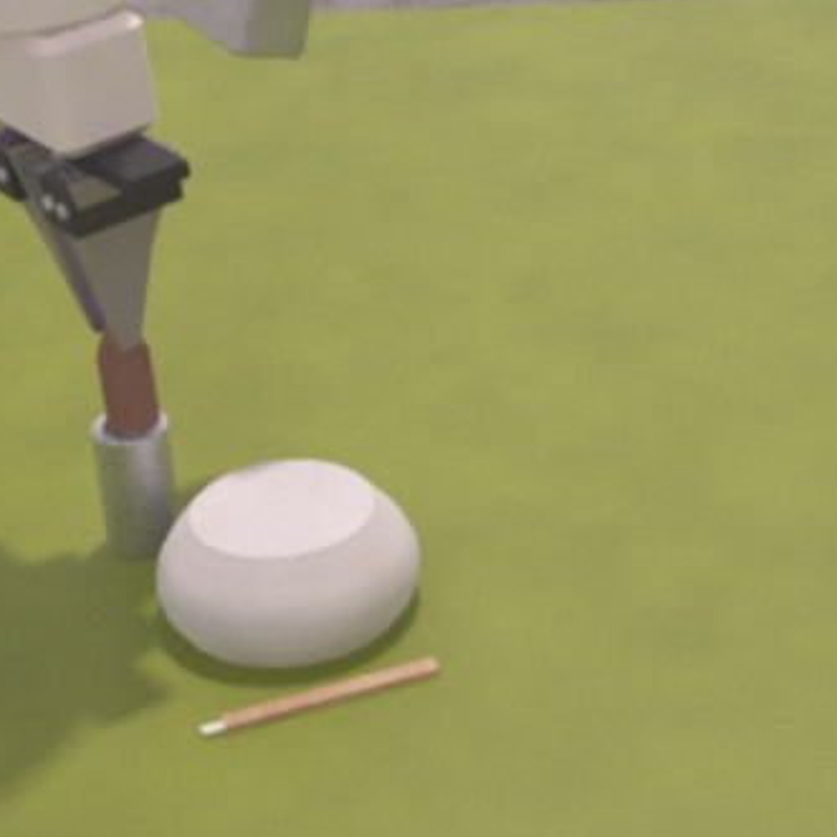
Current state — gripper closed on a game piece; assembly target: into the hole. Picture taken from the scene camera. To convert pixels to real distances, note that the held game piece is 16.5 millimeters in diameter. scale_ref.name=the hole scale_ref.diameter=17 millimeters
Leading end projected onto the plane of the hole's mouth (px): (135, 429)
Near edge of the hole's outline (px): (130, 437)

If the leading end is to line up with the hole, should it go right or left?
Left
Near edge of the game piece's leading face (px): (136, 433)
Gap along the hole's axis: 3 mm
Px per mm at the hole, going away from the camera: 1.5
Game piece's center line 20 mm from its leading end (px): (124, 364)
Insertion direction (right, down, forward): [0.05, 0.90, 0.43]
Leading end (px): (134, 421)
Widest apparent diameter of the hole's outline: 55 px
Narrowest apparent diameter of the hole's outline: 25 px
